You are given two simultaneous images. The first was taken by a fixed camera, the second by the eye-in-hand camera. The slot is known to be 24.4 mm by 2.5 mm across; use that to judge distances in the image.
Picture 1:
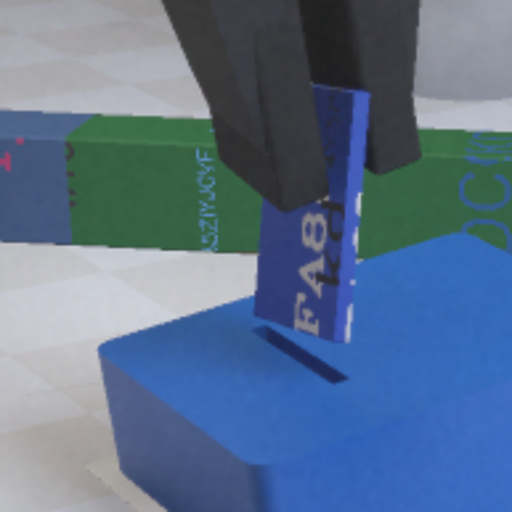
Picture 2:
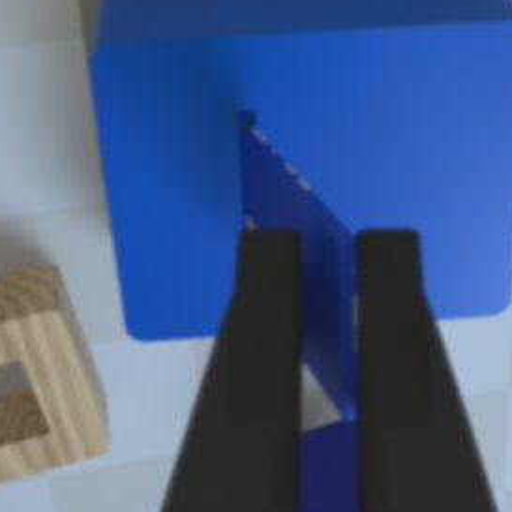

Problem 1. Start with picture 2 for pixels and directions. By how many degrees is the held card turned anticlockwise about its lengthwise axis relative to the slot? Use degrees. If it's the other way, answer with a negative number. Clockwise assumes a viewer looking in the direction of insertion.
-1
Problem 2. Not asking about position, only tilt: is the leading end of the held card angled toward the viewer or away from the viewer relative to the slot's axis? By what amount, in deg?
away, 8 deg
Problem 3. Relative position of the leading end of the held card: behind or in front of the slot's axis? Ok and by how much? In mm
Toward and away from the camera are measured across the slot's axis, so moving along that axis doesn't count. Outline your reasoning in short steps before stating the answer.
Picture 2: leading end at (252,209), slot at (249,184)
Picture 1: leading end at (299,329), slot at (298,353)
Let g be the gap along the axis, d the offset away from picture 2's camera, and s the offset to the right in picture 2
s ≈ 0.1 mm
In picture 2 it looks 3.3 mm out along the axis: 0.58 g + 0.81 d = 3.3
In picture 1 it looks 3.1 mm out along the axis: 0.92 g - 0.36 d + 0.16 s = 3.1
Solving: g = 3.9 mm, d = 1.3 mm
Answer: behind, 1.3 mm
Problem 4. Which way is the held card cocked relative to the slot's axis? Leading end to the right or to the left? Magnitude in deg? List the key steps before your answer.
Leading end at (252,209)
30 mm back along its center line: (343,324)
If it were straight, that would be at (264,368)
The difference has a component of 81.9 px to the right
At about 8.83 px/mm, that's 81.9 / 8.83 = 9.3 mm
Its tail end leans asin(9.3 / 30) = 18° that way, so its leading end points to the left
Answer: left, 18 deg
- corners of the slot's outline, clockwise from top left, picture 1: (249,329), (265,324), (350,378), (332,384)
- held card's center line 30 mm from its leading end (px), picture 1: (318,100)
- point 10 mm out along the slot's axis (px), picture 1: (287,283)
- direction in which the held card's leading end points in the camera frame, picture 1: [-0.10, 0.99, 0.11]
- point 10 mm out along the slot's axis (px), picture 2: (253,229)
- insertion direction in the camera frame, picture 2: [-0.09, -0.50, 0.86]
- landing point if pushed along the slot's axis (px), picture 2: (251,192)
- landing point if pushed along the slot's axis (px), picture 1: (303,356)
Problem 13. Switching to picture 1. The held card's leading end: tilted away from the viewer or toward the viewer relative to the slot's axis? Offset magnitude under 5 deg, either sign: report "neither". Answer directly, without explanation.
toward
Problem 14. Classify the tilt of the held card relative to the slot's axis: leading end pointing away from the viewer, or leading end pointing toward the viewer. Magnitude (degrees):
toward, 15 deg
